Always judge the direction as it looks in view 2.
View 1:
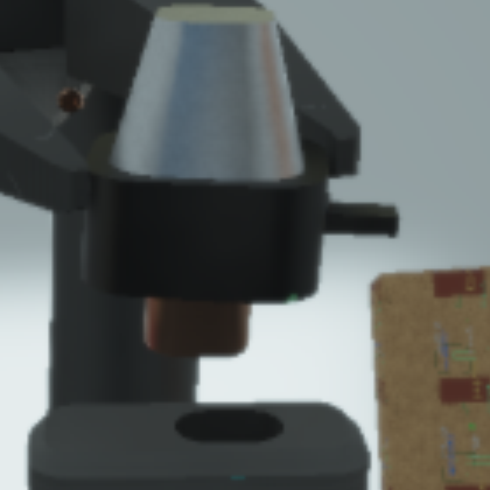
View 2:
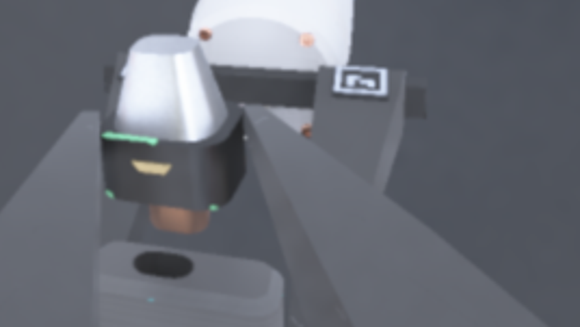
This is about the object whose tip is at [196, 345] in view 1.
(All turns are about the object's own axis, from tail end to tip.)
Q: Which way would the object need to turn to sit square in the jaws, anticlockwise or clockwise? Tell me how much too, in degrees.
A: Anticlockwise, 23.7°
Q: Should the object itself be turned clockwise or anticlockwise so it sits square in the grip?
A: Anticlockwise
